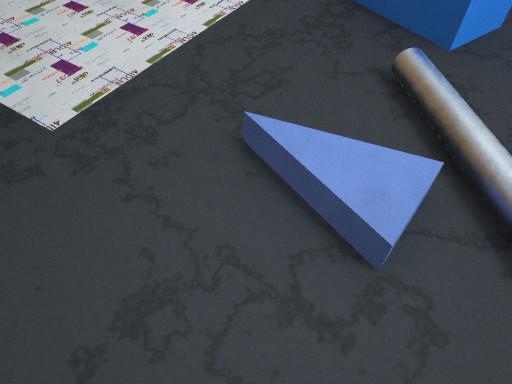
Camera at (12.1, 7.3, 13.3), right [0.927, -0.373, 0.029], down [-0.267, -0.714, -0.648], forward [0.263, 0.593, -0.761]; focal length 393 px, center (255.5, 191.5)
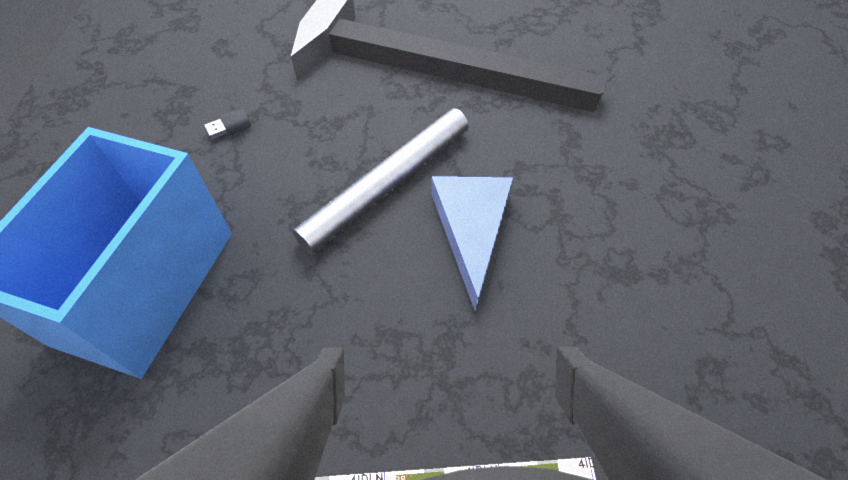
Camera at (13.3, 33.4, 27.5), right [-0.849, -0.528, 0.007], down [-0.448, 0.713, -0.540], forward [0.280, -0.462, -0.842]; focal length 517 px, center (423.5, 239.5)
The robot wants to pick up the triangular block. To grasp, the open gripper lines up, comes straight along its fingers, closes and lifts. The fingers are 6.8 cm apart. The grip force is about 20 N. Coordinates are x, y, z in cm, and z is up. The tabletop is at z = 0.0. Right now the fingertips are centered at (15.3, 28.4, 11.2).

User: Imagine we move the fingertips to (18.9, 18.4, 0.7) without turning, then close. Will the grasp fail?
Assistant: No
